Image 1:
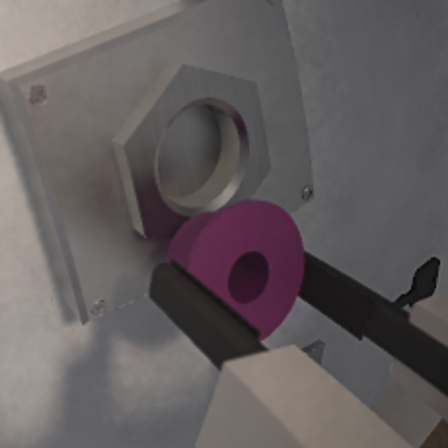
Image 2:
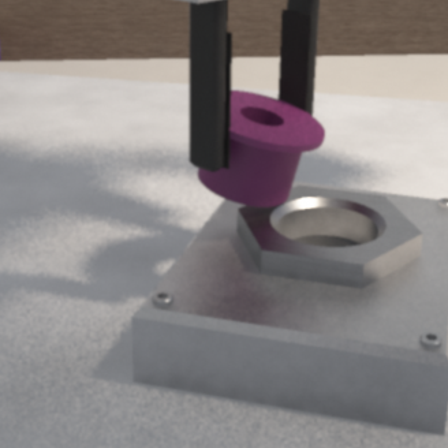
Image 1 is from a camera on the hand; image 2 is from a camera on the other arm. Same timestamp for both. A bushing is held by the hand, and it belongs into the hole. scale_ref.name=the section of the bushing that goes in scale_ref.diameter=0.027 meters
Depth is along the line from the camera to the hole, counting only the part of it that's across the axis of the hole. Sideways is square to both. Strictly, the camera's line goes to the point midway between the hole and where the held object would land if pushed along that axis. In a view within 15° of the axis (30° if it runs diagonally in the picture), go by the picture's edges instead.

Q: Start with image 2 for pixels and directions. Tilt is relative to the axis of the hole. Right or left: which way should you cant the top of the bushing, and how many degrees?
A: Left, 12.7 degrees
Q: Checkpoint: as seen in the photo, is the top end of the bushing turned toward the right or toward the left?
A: right
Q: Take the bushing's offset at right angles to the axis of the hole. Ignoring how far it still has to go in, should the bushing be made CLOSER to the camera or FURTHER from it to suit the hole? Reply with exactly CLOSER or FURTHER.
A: CLOSER
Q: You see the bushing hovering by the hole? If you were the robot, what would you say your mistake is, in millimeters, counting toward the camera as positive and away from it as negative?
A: -12.4 mm
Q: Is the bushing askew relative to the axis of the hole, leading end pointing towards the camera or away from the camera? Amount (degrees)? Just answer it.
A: Away, 2.3°
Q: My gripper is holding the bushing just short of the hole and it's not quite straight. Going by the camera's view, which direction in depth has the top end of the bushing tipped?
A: Toward the camera
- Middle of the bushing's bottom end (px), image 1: [207, 260]
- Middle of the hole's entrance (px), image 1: [204, 158]
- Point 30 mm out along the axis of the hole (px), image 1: [276, 189]
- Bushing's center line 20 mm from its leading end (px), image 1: [246, 276]
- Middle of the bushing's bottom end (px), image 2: [243, 183]
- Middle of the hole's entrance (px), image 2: [328, 220]
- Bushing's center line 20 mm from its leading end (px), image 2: [261, 119]
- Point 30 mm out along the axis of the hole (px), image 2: [335, 116]
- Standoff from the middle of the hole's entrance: 4.8 mm
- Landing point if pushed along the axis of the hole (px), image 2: [243, 198]
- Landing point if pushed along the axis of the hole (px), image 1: [198, 254]
